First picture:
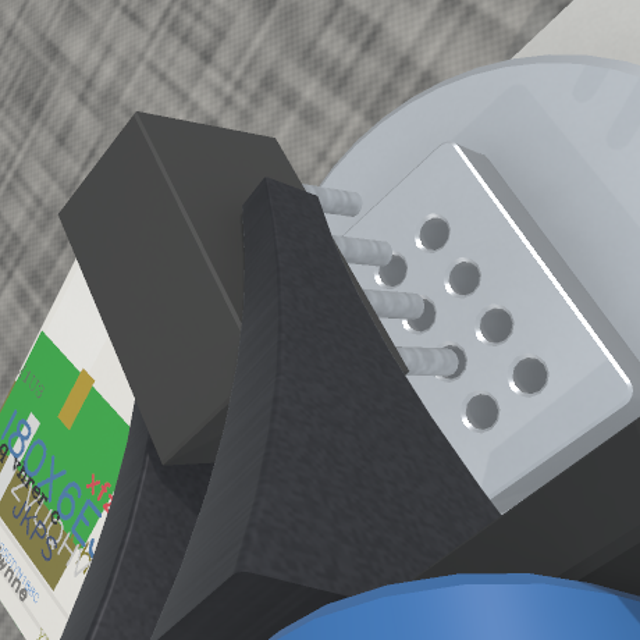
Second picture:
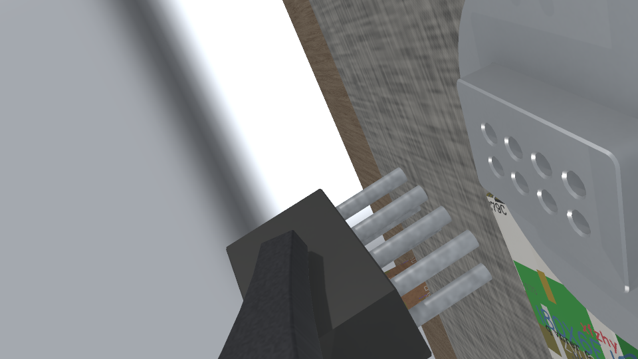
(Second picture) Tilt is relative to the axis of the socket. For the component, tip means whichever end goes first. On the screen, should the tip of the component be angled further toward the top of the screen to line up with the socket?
No
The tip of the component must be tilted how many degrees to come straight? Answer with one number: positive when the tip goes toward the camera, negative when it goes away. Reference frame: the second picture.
-3°
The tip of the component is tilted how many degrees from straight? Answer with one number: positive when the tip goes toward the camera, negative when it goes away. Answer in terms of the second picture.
+3°
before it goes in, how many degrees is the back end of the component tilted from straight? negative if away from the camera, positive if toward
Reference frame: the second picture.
-3°
